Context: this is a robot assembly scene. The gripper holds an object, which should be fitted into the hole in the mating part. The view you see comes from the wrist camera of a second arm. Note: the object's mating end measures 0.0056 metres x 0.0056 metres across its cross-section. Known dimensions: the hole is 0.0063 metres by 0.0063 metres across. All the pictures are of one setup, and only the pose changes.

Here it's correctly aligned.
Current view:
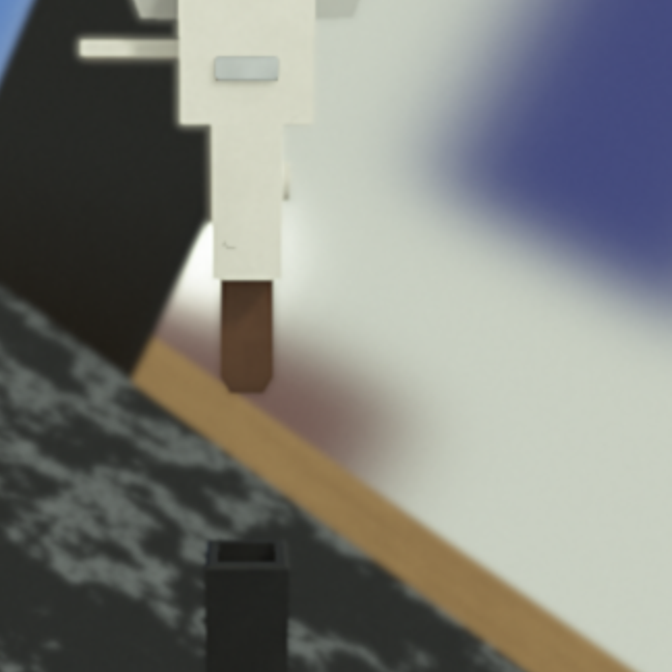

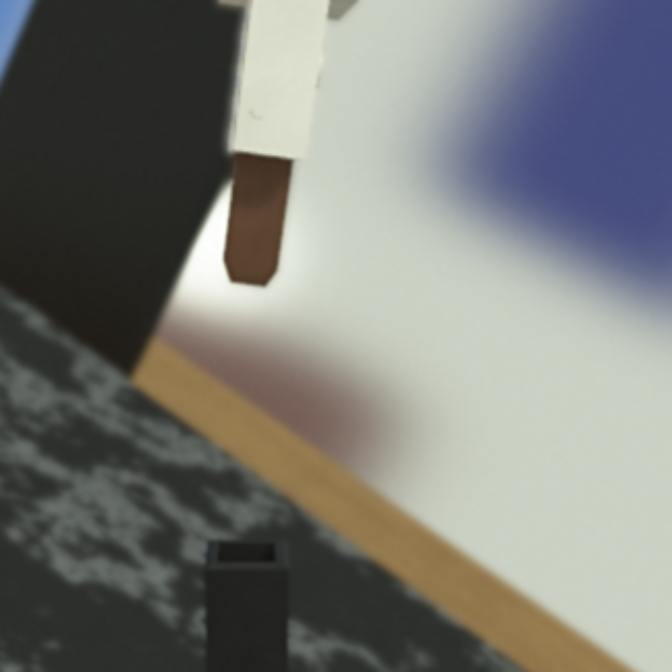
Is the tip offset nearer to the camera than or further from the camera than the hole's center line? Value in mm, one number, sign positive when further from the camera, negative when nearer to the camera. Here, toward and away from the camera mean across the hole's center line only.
-3

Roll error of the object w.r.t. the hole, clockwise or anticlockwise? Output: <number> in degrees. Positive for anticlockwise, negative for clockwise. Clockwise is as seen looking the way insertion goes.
3

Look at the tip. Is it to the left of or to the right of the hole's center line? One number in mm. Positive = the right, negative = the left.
0

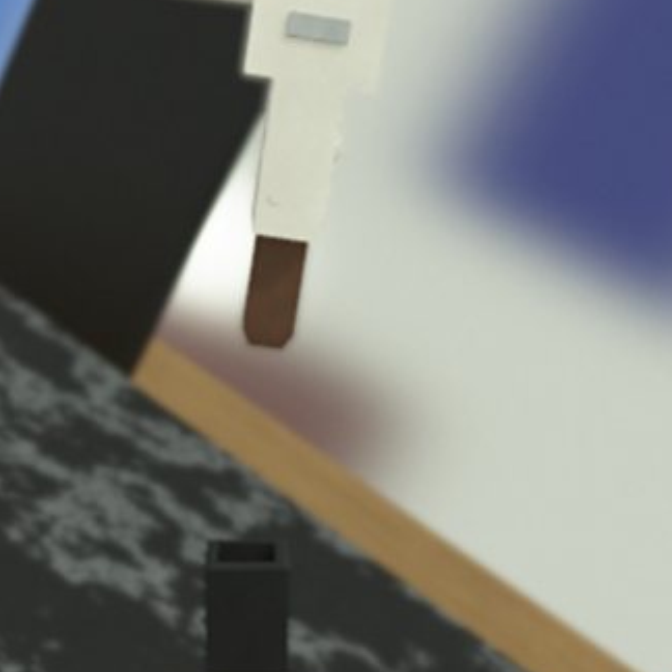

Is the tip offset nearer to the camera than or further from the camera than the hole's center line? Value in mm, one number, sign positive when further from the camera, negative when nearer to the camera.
3

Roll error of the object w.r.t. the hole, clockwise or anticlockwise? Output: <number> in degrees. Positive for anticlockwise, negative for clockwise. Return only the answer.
0

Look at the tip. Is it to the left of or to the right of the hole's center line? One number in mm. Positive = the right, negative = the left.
2

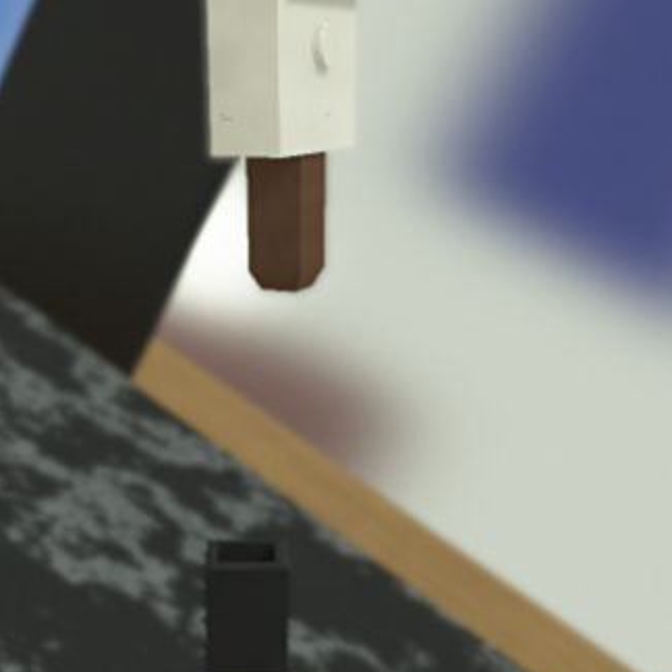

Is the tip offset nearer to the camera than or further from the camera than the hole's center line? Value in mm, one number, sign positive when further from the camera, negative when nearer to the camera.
-10

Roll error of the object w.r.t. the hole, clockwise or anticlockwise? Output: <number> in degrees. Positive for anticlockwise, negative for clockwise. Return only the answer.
-28

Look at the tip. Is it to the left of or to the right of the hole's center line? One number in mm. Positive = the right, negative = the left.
4

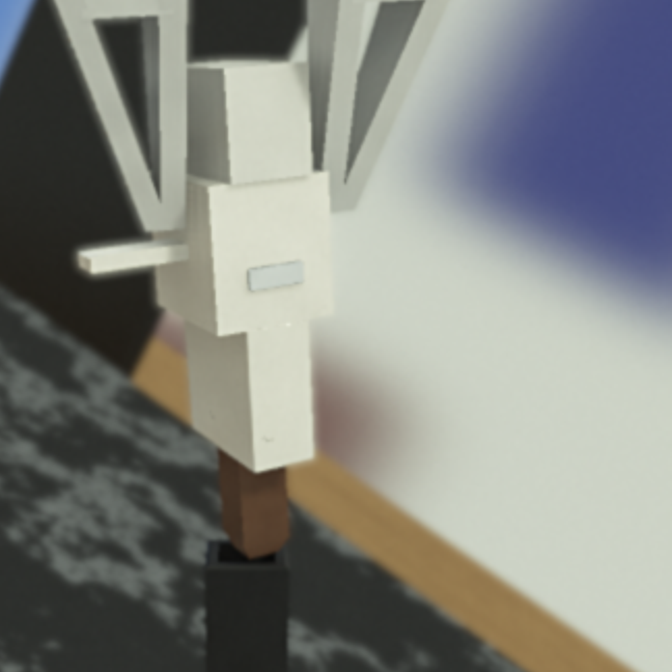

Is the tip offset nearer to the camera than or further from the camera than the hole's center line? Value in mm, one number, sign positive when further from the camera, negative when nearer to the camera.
0

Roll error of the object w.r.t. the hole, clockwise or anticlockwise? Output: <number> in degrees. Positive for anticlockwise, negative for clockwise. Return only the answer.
26

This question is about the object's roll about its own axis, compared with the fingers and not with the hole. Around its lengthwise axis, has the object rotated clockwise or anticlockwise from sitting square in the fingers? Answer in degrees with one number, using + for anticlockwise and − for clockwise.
12

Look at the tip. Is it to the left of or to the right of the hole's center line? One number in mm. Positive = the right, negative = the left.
1

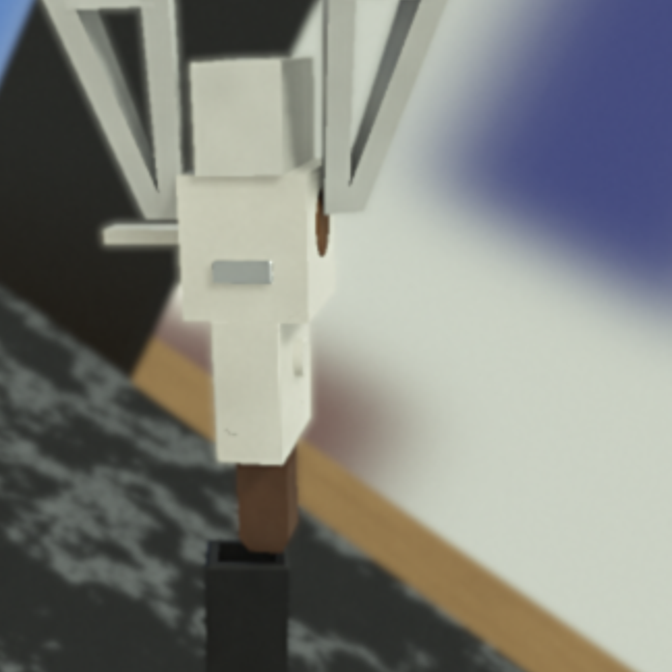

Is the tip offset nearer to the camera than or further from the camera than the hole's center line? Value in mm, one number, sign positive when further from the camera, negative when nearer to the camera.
0

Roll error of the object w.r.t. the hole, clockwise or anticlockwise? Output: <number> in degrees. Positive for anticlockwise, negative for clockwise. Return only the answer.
-14

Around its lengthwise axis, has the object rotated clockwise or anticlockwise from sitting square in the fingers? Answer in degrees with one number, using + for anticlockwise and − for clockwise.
-14

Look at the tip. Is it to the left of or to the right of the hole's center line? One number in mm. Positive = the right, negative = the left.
3

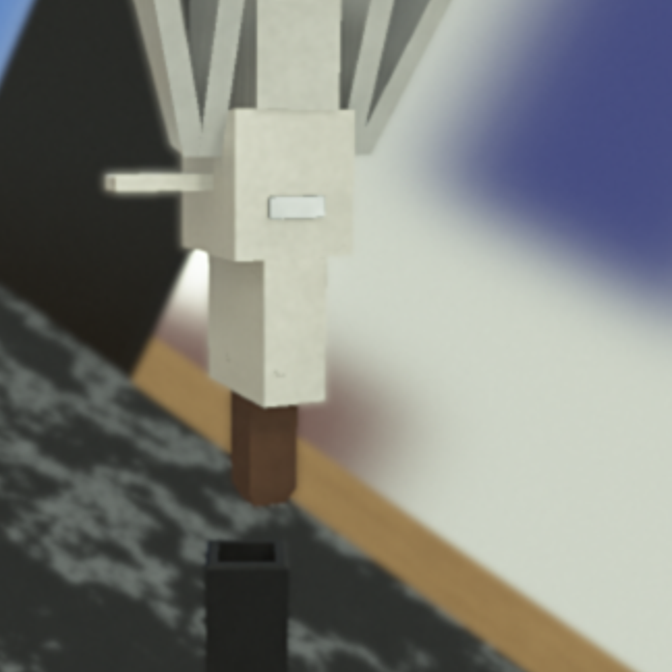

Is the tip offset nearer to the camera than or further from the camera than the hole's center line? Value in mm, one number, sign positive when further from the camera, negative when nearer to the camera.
0

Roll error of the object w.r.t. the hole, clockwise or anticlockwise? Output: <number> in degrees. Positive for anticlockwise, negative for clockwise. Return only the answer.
22

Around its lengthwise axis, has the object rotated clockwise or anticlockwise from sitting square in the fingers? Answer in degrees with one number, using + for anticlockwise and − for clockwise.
0

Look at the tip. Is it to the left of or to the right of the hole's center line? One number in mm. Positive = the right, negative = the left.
2

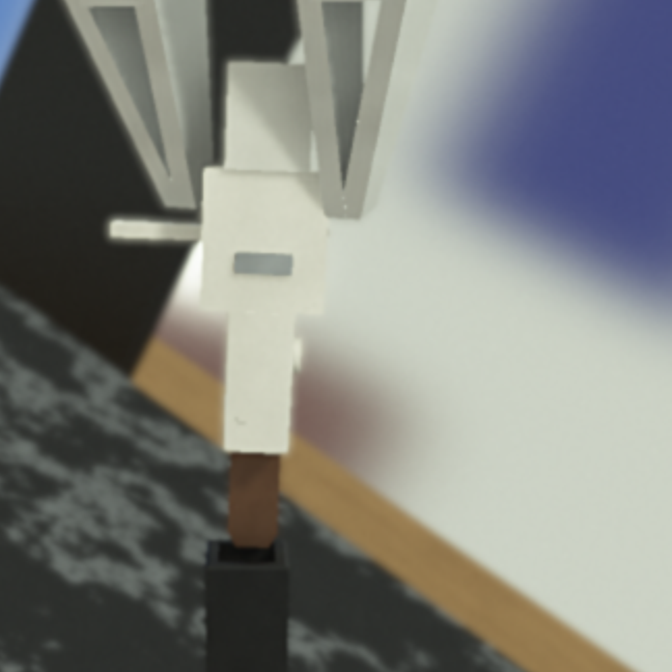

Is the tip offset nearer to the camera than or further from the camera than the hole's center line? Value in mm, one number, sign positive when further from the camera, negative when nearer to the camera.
3

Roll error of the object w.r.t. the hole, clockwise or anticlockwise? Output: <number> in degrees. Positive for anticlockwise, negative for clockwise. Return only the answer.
-1

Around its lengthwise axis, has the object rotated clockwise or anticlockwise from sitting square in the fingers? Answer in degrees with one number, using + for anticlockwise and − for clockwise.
27

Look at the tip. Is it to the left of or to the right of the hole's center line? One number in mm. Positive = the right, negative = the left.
1
